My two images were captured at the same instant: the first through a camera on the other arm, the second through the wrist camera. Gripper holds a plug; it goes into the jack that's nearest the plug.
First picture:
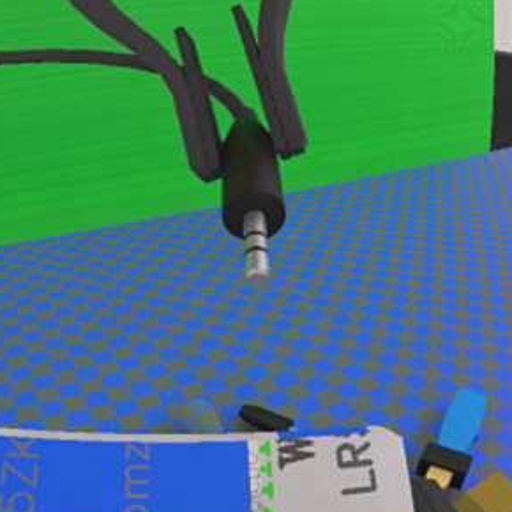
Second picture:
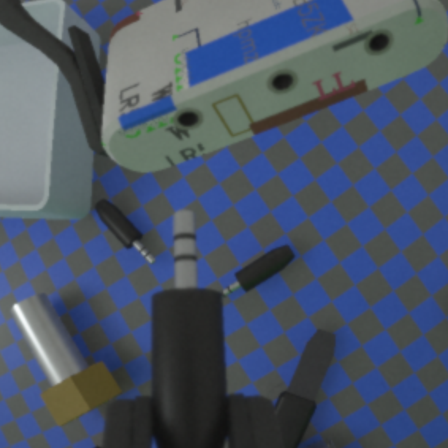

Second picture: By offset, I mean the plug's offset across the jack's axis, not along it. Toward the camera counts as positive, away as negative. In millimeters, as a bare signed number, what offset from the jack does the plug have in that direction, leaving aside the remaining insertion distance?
2.5
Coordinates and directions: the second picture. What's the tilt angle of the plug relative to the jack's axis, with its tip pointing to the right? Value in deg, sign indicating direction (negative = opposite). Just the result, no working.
+2.5
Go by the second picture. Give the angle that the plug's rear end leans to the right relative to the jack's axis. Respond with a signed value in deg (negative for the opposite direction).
-2.5
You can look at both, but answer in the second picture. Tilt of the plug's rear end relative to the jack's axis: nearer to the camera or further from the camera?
Further
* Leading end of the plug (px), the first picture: [257, 279]
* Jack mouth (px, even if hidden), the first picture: [262, 444]
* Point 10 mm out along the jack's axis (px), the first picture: [256, 374]
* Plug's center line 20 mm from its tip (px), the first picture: [252, 194]
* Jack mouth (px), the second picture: [188, 119]
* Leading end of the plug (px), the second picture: [184, 212]
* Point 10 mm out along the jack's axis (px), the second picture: [191, 157]
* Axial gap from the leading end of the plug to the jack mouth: 23.6 mm
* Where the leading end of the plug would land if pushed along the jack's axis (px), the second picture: [176, 110]
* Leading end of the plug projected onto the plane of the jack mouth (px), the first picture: [275, 435]
